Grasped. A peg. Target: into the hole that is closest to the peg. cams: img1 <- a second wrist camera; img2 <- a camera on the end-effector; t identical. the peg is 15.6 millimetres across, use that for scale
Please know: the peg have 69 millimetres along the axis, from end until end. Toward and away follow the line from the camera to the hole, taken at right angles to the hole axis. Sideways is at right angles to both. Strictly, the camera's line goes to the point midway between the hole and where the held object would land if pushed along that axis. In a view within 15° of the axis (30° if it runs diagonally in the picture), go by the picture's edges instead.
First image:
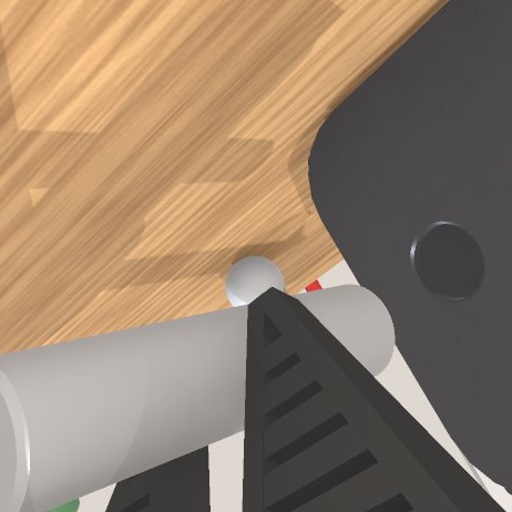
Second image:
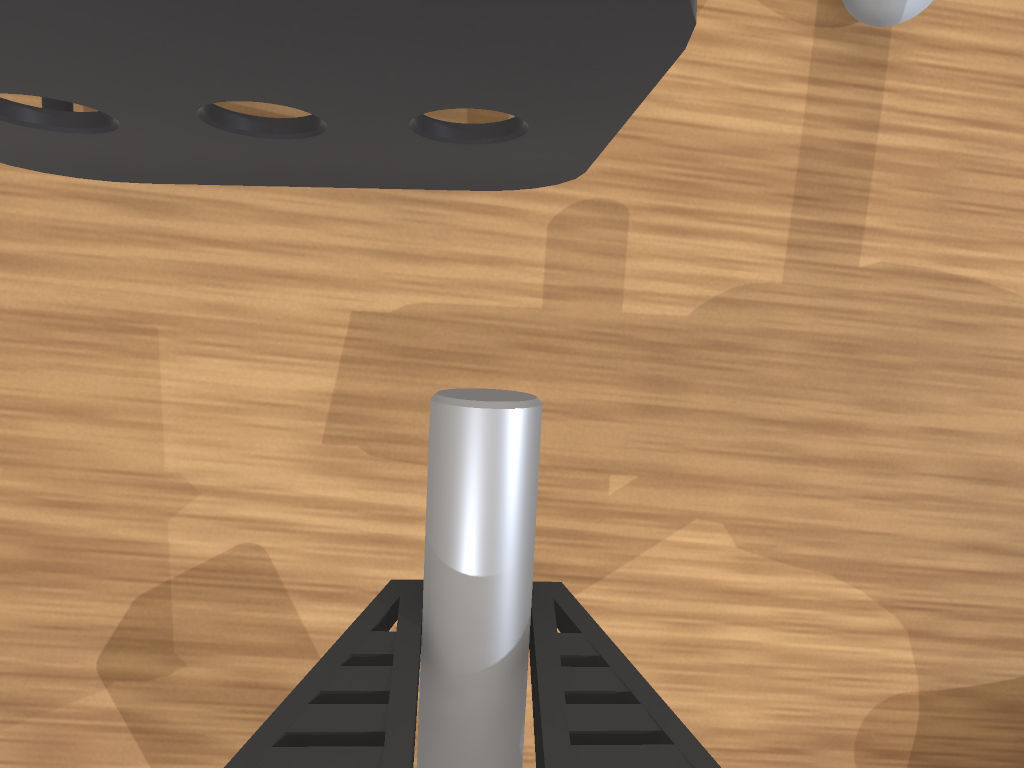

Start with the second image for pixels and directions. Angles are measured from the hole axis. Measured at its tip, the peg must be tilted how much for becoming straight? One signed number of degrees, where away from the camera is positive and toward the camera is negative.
+2°

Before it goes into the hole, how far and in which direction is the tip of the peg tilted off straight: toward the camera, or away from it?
2° toward the camera

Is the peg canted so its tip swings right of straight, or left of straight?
Right

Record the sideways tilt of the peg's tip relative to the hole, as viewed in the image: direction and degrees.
Right, 2°

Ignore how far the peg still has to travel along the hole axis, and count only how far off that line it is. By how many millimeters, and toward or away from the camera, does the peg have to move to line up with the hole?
6 mm away from the camera.

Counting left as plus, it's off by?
-3 mm

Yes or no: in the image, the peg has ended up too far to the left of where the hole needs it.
No
